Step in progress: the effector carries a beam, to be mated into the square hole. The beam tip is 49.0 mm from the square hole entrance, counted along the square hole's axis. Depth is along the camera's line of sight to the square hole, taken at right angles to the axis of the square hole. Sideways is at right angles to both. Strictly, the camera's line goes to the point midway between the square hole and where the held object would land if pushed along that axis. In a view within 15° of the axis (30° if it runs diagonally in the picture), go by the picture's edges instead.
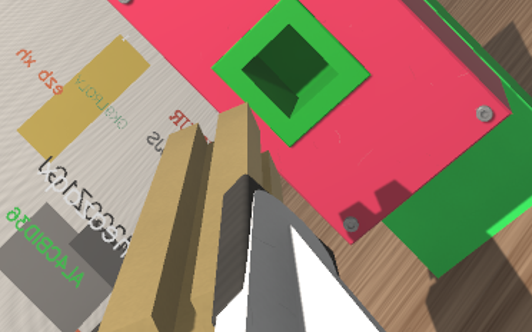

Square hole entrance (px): (289, 71)
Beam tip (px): (225, 156)
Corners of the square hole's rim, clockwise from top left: (240, 69), (289, 23), (339, 73), (289, 119)
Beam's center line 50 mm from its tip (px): (216, 244)
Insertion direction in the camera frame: [0.18, -0.21, 0.96]
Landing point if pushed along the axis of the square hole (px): (263, 92)
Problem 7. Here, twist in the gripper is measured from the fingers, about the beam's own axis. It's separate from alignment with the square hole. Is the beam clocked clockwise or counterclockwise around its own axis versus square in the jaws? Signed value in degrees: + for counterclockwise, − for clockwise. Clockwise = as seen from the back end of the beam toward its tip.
-24
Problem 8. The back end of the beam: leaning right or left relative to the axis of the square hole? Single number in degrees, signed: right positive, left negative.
8
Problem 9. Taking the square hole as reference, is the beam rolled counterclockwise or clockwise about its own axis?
Clockwise
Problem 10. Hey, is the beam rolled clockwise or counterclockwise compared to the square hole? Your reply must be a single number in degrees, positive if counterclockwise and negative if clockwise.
-22
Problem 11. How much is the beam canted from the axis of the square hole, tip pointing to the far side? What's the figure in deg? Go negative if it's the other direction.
10
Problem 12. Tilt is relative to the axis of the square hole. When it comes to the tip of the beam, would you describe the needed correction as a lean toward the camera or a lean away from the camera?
Toward
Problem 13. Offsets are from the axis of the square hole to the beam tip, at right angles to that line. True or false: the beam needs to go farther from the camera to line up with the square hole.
False
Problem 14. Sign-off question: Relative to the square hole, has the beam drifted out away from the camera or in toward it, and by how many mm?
Out away from the camera, 9.5 mm
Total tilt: 13°
